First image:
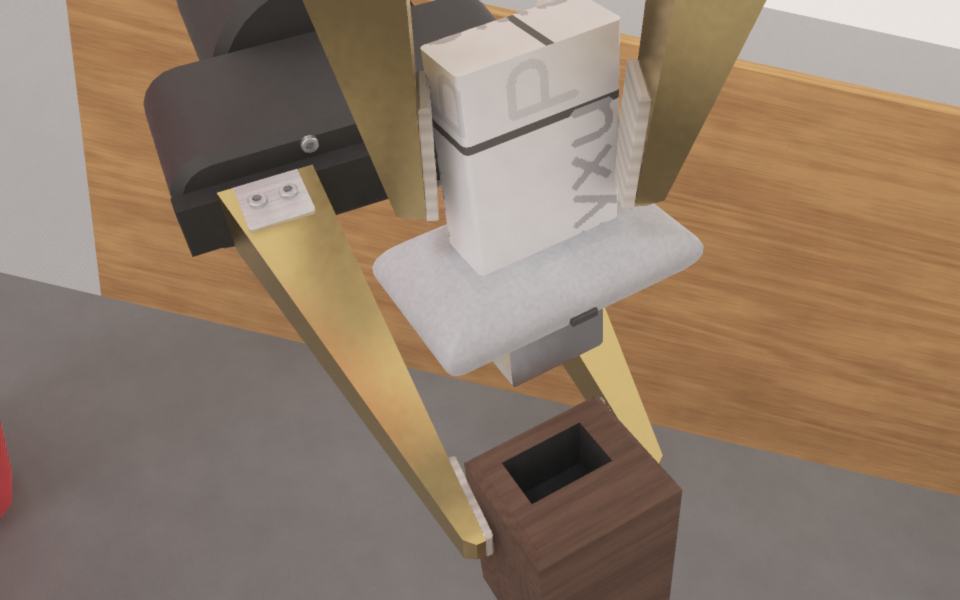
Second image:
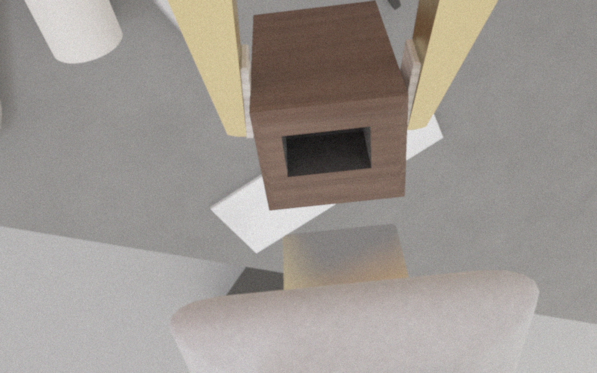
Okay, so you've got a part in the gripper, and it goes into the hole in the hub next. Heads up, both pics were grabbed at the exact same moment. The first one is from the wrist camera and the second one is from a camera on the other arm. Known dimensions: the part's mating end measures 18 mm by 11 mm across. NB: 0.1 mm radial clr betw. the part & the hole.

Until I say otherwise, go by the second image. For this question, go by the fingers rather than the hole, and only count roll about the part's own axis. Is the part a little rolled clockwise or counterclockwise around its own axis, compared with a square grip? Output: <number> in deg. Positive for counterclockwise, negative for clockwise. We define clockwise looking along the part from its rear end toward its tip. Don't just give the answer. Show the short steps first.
Across its tip, its midline runs from (289, 255) to (392, 245)
Square in the fingers, that would run from (291, 240) to (387, 260)
So it's rolled about 25° counterclockwise
So: 25

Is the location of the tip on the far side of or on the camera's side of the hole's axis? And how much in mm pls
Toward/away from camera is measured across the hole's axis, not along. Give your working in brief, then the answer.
The second image: tip at (340, 250), hole at (327, 152)
The first image: tip at (541, 347), hole at (556, 461)
Let g be the gap along the axis, d the offset away from the second image's camera, and s the offset to the right in the second image
s ≈ 0.0 mm
In the second image it looks 16.3 mm out along the axis: 0.63 g + 0.77 d = 16.3
In the first image it looks 19.4 mm out along the axis: 0.59 g - 0.68 d + 0.43 s = 19.4
Solving: g = 29.5 mm, d = -3.0 mm
So: camera's side, 3.0 mm
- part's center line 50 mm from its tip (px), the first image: (524, 87)
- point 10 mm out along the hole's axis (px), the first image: (555, 429)
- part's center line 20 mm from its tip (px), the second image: (354, 360)
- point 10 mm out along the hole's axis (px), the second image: (331, 184)
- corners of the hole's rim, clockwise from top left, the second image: (281, 136), (370, 126), (371, 168), (287, 177)
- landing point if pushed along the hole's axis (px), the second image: (326, 141)
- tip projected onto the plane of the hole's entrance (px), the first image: (547, 451)

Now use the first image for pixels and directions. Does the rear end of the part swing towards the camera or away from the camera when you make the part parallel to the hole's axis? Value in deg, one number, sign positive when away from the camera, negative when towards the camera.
0
